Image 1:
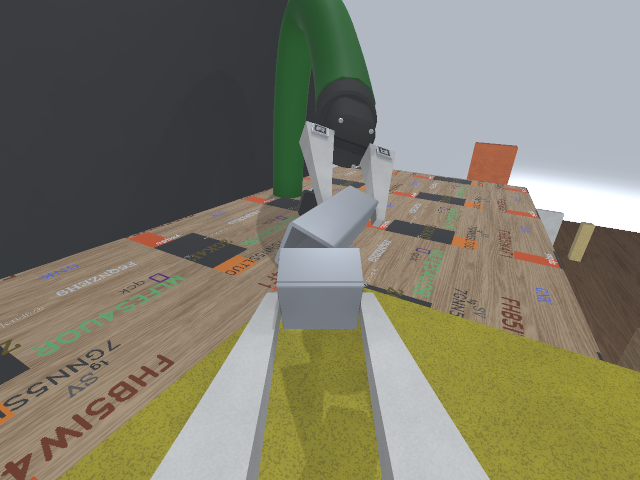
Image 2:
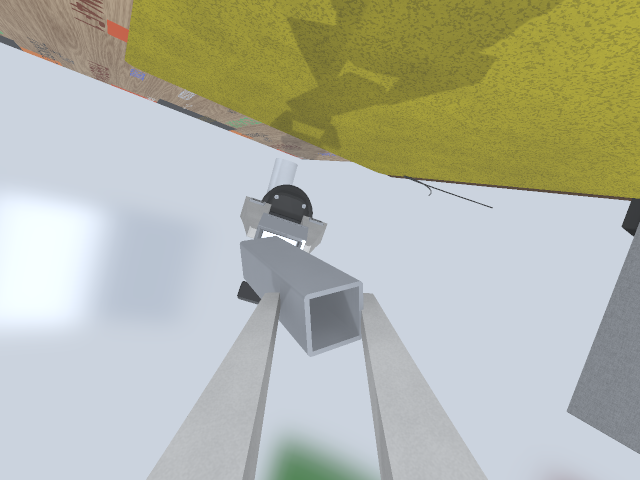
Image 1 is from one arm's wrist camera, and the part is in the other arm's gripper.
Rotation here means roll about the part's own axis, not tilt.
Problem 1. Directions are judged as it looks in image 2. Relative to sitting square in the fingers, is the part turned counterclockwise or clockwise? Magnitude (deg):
counterclockwise, 3.5 degrees
